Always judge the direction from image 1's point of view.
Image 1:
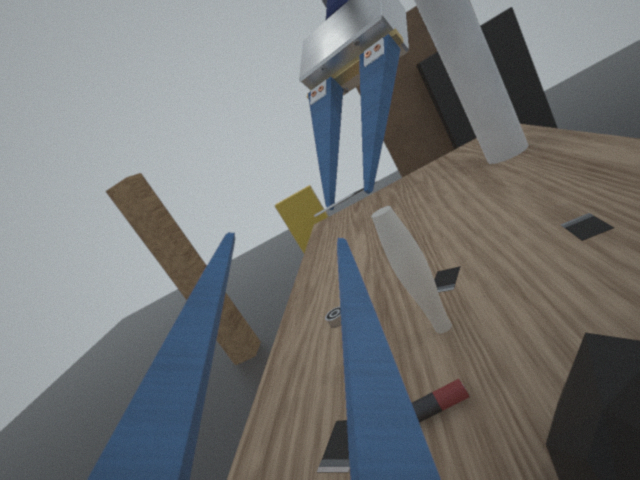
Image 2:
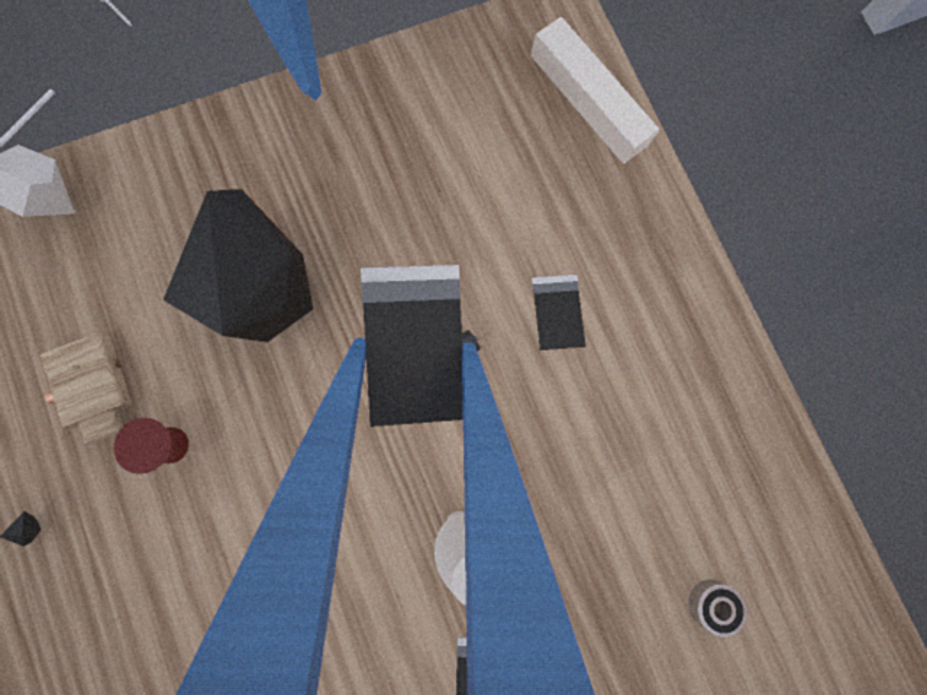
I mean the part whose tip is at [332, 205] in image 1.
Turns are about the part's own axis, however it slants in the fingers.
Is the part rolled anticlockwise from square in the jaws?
yes
